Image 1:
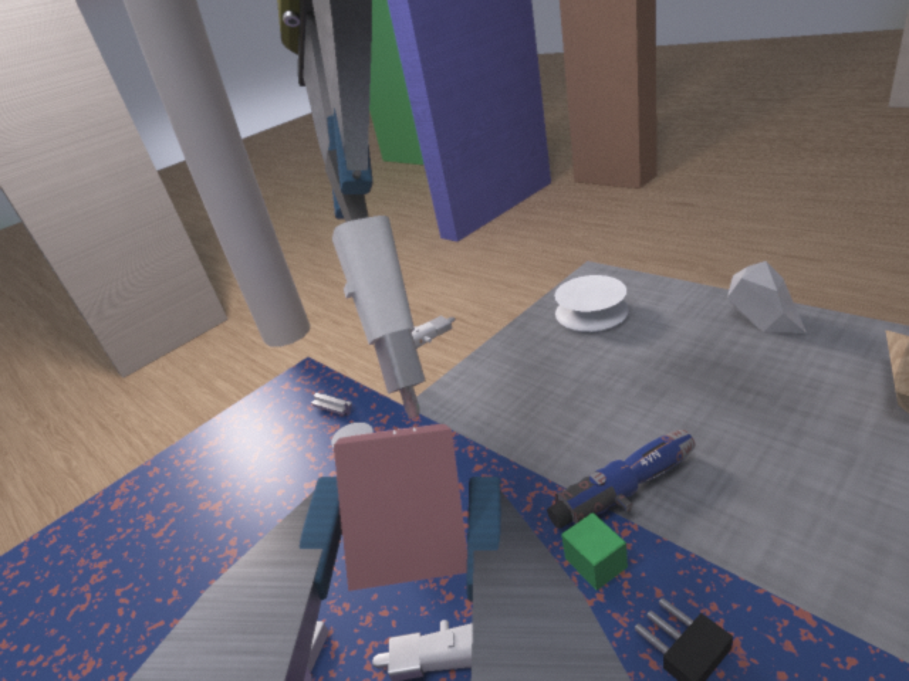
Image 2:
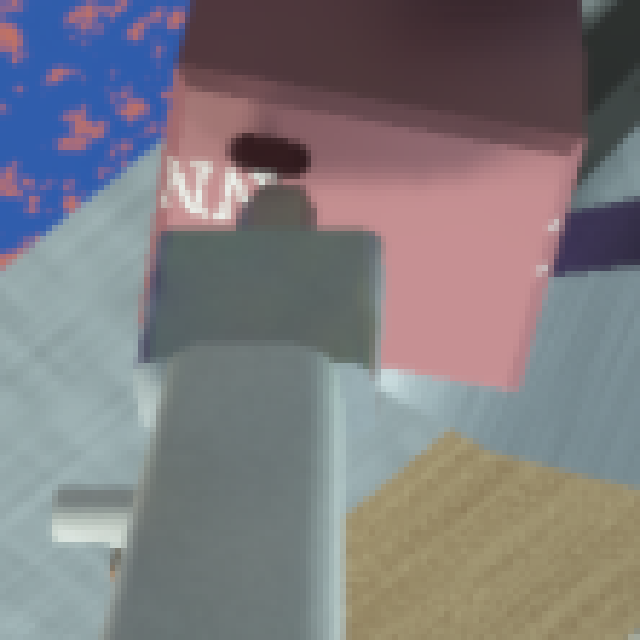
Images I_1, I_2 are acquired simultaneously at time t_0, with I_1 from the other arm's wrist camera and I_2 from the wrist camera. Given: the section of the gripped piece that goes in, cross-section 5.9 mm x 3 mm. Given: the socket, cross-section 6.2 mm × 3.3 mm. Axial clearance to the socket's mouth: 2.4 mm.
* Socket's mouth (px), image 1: (421, 426)
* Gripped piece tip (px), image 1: (414, 417)
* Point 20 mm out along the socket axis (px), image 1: (411, 346)
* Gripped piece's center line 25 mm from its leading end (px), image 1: (386, 320)
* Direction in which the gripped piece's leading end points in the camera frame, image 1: [0.29, 0.95, -0.09]
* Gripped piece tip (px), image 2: (280, 192)
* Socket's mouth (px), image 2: (268, 156)
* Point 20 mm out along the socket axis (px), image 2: (241, 314)
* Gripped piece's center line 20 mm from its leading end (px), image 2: (256, 391)
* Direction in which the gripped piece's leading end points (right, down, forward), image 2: [0.04, -0.71, 0.71]
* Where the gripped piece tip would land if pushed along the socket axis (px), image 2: (283, 174)
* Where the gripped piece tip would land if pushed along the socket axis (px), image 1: (416, 427)

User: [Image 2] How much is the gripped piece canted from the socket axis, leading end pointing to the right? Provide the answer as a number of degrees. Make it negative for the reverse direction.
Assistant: -2

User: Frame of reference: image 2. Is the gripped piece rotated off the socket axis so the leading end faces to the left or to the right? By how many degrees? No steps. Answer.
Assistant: 2° left

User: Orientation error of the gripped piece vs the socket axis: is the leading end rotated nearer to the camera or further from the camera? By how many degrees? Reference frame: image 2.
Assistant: 9° nearer

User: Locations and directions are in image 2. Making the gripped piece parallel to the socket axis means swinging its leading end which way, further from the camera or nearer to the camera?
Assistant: Further

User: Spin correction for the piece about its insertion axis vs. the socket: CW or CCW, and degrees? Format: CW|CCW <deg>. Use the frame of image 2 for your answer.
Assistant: CW 12

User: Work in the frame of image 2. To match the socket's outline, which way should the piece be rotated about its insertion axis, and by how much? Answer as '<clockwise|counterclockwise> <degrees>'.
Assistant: clockwise 12

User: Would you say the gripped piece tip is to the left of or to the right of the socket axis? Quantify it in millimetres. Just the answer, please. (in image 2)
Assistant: 1.3 mm right

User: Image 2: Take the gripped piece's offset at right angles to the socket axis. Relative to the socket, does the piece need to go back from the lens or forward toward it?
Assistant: Forward toward the lens, 1.4 mm.
